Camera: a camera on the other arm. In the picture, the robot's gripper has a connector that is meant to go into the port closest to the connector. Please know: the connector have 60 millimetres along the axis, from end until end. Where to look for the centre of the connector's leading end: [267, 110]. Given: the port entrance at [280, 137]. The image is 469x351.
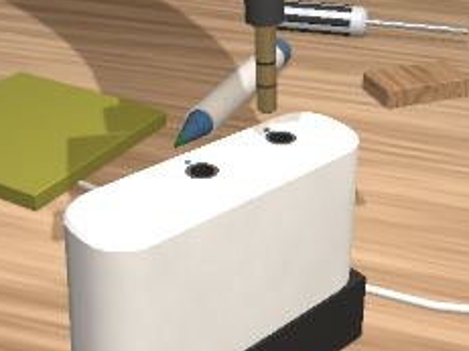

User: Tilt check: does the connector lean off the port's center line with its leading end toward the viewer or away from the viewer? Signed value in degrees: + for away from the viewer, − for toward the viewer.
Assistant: 2

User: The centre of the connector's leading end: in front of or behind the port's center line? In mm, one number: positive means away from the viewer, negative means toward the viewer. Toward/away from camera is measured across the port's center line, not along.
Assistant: 1

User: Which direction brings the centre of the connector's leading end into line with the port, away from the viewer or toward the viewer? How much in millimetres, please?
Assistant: toward, 1 mm

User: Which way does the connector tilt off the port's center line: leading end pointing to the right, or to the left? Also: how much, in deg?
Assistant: right, 3°

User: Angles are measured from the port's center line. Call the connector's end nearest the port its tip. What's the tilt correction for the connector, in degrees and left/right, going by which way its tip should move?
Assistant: 3° left

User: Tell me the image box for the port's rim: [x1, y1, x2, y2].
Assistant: [269, 132, 292, 143]

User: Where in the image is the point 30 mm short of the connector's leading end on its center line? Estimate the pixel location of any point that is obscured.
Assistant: [264, 19]

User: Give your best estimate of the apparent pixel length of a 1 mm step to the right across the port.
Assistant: 3.2

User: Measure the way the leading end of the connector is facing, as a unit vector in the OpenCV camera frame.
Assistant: [0.02, 0.93, 0.36]

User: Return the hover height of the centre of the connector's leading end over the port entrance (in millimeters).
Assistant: 9 mm

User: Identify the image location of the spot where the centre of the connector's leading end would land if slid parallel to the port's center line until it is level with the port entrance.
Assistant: [266, 136]

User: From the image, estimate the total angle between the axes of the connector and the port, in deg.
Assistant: 4°
